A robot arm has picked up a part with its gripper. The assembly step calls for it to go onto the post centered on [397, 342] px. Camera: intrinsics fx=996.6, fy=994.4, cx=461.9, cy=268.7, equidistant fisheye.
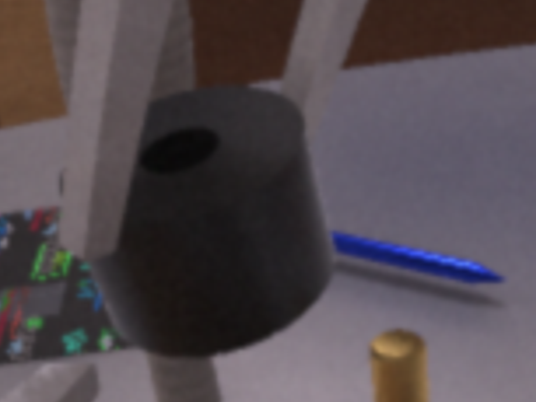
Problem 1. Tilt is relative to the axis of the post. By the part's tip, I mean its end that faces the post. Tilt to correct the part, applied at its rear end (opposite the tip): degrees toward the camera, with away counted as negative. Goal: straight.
-8°

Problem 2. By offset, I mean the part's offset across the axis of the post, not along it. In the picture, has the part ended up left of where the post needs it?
Yes

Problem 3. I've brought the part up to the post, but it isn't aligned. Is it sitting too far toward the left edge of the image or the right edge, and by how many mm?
The left edge, 23 mm

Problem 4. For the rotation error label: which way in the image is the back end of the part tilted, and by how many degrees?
Left, 7°

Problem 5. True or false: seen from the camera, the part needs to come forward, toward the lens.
True

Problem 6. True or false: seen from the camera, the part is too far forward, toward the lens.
False

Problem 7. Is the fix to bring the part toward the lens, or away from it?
Toward the lens, 13 mm.
